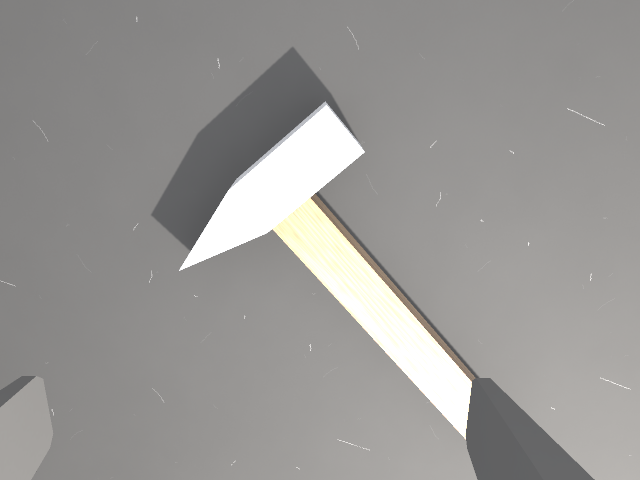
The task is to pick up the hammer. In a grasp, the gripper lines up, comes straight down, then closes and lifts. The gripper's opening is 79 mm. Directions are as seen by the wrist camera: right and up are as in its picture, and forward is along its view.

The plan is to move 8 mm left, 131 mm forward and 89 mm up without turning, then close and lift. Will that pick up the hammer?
No.

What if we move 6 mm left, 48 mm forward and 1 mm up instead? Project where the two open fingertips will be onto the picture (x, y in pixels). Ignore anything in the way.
(115, 346) and (397, 348)
